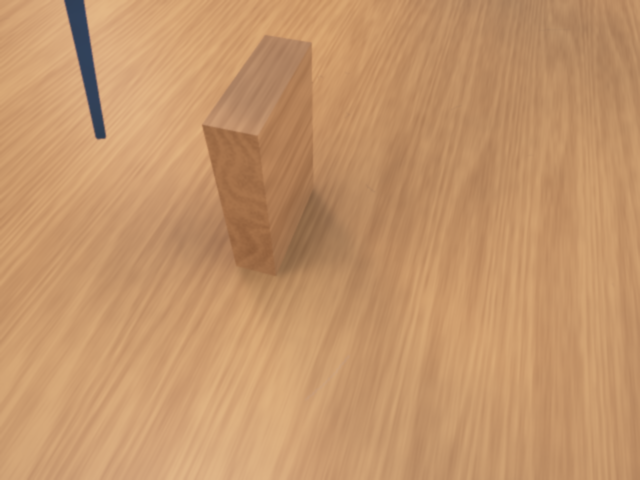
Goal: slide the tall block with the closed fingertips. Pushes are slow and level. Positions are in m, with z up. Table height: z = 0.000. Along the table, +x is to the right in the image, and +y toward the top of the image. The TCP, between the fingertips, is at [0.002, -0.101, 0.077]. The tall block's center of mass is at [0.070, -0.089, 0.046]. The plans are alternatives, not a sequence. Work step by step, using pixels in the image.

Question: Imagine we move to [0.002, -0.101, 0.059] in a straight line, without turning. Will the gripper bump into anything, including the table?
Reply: Path of the gripper's tip: [99, 129] to [114, 161]
Height above the table: 0.077 m to 0.059 m
Nothing is in the way.
Answer: No.

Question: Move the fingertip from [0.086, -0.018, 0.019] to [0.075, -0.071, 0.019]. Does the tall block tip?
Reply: Center of mass: [270, 163]
Path: [306, 117] to [284, 177]
The push is 0.019 m up, and the edge of the base is 0.034 m past the center of mass.
Tipping takes table friction over about 1.8, and most tables have less.
Answer: No.

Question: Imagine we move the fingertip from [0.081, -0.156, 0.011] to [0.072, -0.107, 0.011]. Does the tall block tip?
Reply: Center of mass: [270, 163]
Path: [291, 322] to [276, 238]
The push is 0.011 m up, and the edge of the base is 0.018 m past the center of mass.
Tipping takes table friction over about 1.6, and most tables have less.
Answer: No

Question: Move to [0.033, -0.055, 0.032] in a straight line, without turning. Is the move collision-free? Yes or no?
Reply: Path of the gripper's tip: [99, 129] to [209, 139]
Height above the table: 0.077 m to 0.032 m
Nothing is in the way.
Answer: Yes
